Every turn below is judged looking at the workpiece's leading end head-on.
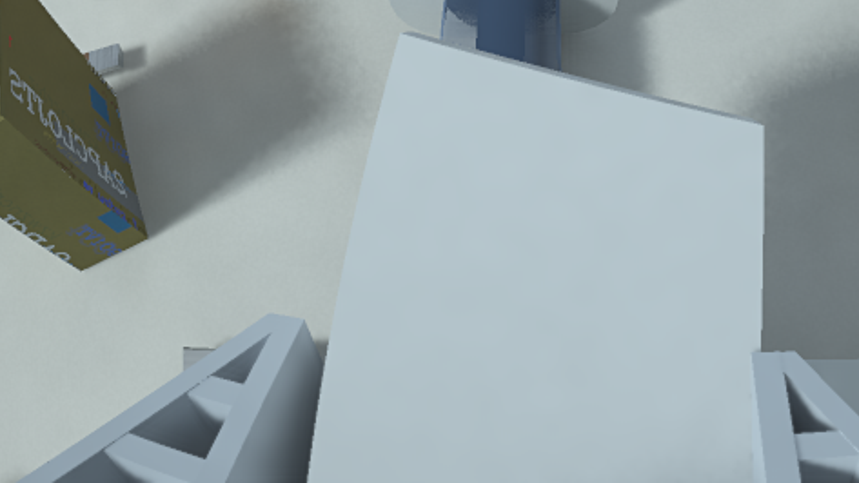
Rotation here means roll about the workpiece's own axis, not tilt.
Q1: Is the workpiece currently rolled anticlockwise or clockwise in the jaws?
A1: anticlockwise
